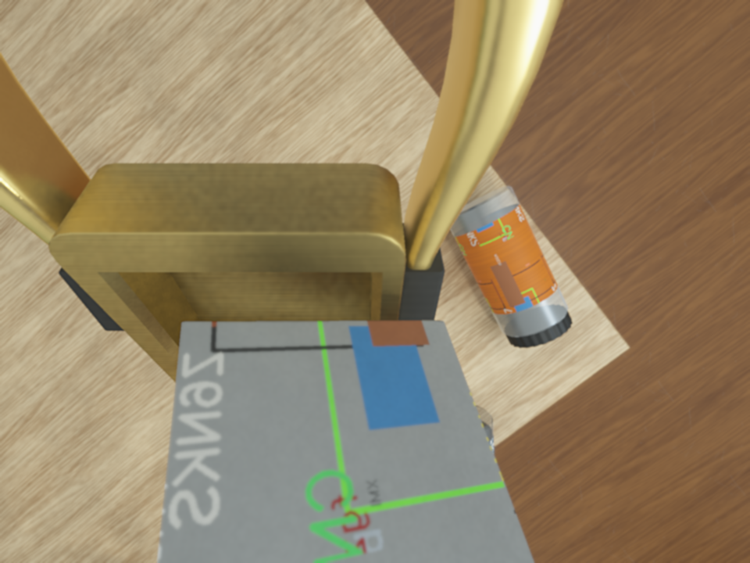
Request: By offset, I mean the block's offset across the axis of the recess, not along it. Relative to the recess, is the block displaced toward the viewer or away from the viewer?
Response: Toward the viewer

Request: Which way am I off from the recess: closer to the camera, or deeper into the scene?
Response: Closer to the camera.

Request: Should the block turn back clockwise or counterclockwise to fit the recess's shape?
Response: counterclockwise

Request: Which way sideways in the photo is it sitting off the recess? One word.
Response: right

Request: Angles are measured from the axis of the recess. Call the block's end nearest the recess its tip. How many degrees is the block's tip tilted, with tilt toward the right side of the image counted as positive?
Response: -11°
